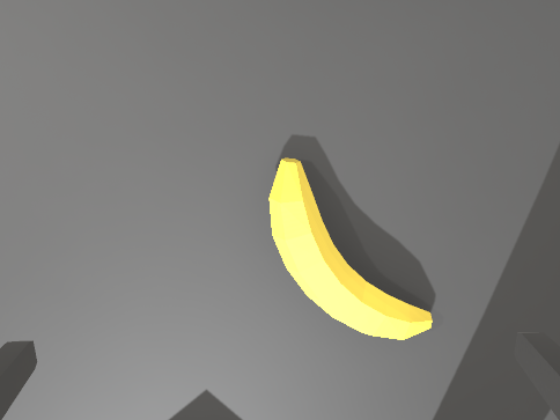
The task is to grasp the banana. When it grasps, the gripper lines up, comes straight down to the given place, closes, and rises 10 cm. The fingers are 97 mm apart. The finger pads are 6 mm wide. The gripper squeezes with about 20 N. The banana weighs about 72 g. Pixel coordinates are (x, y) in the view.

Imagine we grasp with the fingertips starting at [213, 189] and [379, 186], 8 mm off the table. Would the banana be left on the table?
No
